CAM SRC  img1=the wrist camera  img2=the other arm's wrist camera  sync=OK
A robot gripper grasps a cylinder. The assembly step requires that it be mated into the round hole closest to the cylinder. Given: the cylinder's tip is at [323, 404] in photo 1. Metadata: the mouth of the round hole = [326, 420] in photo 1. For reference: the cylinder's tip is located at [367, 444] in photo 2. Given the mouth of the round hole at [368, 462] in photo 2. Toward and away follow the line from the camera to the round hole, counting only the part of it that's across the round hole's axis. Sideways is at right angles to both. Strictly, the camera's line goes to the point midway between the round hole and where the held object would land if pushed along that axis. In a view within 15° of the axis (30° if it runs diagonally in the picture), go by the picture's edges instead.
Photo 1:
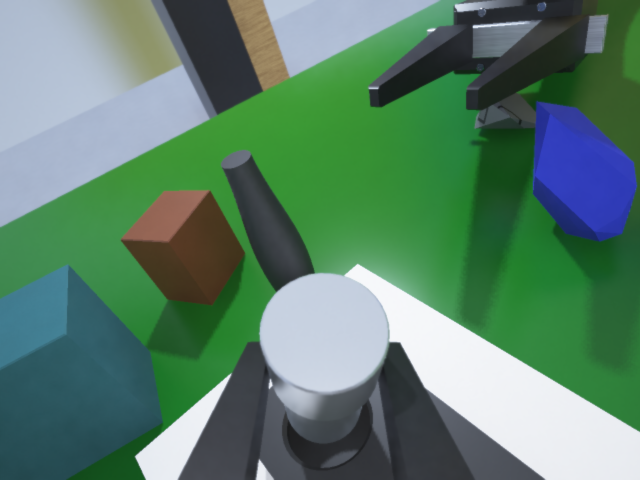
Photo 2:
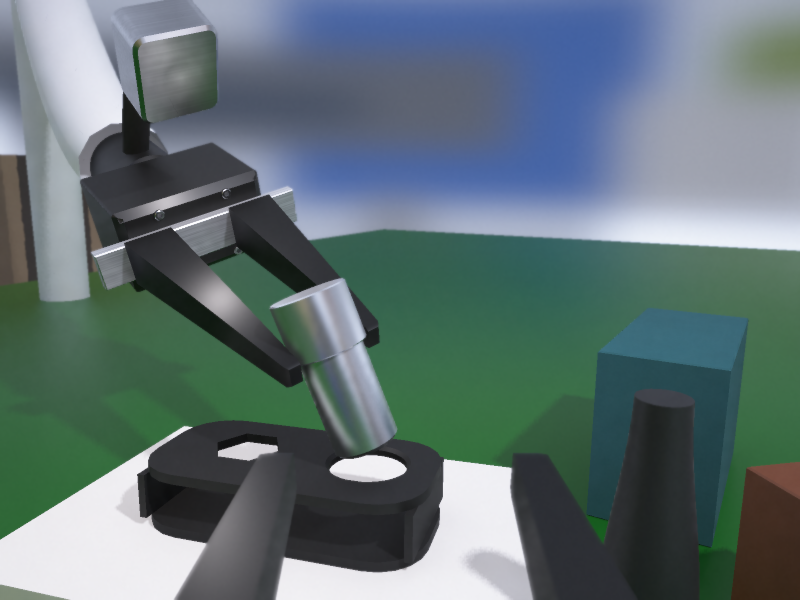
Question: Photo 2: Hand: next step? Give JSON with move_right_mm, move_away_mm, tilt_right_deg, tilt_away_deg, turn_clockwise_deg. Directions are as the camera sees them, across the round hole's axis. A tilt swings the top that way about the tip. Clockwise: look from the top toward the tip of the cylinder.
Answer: {"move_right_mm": 0.2, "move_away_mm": 2.1, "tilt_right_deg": 21, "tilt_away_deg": -3, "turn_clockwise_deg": 0}
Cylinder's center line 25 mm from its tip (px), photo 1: [323, 380]
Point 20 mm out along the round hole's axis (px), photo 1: [309, 391]
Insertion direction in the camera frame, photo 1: [0.29, 0.72, 0.63]
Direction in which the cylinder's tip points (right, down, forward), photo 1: [0.00, 0.58, 0.82]
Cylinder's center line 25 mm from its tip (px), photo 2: [343, 385]
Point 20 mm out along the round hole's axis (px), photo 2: [368, 413]
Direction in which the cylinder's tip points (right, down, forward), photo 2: [0.35, 0.92, 0.14]
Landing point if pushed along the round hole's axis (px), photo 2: [367, 464]
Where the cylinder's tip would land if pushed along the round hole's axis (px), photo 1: [329, 415]

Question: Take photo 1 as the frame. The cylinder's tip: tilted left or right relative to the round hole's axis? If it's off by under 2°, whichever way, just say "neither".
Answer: Left

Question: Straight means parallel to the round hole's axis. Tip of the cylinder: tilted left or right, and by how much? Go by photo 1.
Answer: Left by 7.9°
